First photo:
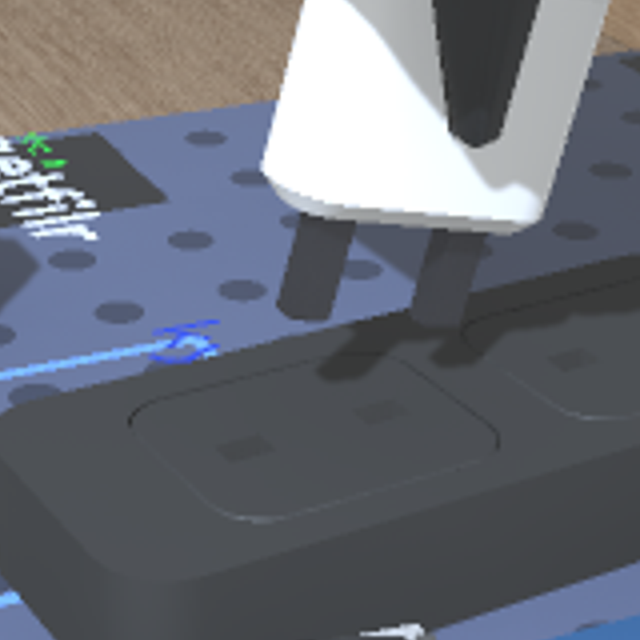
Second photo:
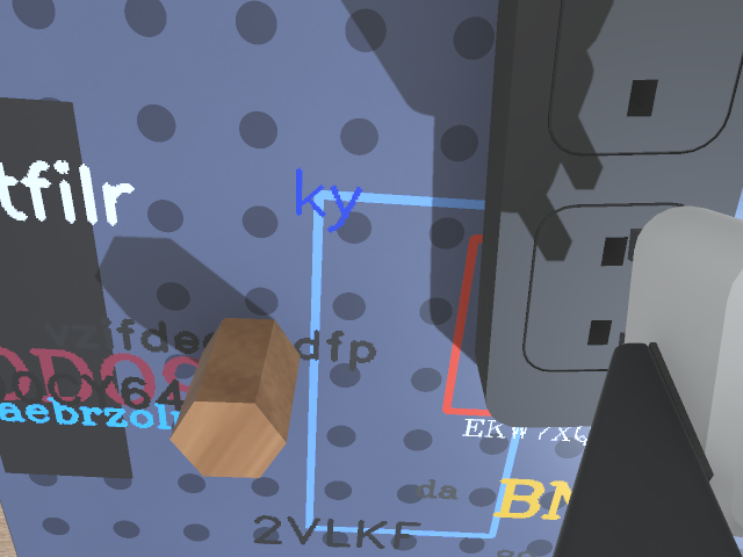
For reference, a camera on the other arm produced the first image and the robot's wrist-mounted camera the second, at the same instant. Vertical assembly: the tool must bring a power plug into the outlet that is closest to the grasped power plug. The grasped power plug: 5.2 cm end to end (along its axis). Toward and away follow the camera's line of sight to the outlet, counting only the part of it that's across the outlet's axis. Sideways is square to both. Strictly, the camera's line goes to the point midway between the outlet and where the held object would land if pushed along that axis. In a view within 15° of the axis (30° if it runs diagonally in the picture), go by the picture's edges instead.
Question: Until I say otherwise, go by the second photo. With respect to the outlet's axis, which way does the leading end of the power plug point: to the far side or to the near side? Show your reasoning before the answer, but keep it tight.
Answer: Leading end at (632, 295)
30 mm back along its center line: (704, 347)
If it were straight, that would be at (695, 389)
The difference has a component of 28.8 px to the near side
At about 4.58 px/mm, that's 28.8 / 4.58 = 6.3 mm
Its tail end leans asin(6.3 / 30) = 12° that way, so its leading end points to the far side
=> Far side
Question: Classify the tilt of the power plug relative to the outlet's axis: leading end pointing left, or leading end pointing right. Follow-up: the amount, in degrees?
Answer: 9° left
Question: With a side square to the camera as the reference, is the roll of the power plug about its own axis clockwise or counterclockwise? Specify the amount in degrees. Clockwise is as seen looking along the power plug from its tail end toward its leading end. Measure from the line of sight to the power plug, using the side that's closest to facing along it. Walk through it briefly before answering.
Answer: Across its leading end, its midline runs from (625, 359) to (639, 227)
Square to the camera, that would run from (588, 348) to (678, 240)
So it's rolled about 35° counterclockwise
=> 35° counterclockwise
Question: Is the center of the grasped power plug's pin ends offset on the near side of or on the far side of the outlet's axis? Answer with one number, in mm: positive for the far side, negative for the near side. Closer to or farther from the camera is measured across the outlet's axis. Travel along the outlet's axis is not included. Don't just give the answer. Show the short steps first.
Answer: The second photo: leading end at (632, 295), outlet at (606, 293)
The first photo: leading end at (368, 320), outlet at (314, 429)
Let g be the gap along the axis, d the offset away from the second photo's camera, and s the offset to the right in the second photo
s ≈ 4.3 mm
In the second photo it looks 2.8 mm out along the axis: 0.59 g + 0.8 d - 0.02 s = 2.8
In the first photo it looks 15.3 mm out along the axis: 0.87 g - 0.45 d - 0.19 s = 15.3
Solving: g = 14.8 mm, d = -7.3 mm
=> -7.3
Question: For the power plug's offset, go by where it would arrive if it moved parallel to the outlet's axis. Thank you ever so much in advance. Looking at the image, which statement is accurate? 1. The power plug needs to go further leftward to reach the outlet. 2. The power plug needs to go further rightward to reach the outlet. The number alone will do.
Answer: 1
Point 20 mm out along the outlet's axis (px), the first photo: (319, 299)
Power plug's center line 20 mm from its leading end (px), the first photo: (408, 182)
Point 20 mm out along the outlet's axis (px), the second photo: (637, 344)
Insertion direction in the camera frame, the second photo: [0.00, -0.50, 0.87]
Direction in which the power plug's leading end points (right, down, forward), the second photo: [0.00, -0.26, 0.97]
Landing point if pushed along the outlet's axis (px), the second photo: (609, 261)
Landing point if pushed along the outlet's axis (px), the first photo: (363, 414)
